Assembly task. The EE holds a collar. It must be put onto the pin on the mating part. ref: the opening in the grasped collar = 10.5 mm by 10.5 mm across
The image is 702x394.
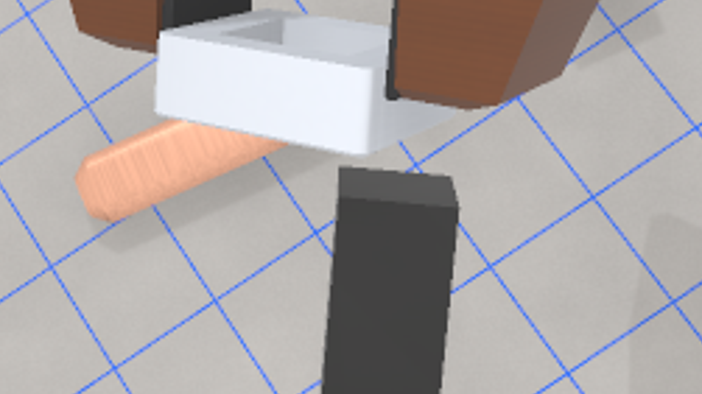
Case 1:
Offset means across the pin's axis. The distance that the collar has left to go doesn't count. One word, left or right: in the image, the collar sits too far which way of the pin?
left
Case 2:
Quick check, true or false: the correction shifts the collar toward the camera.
False
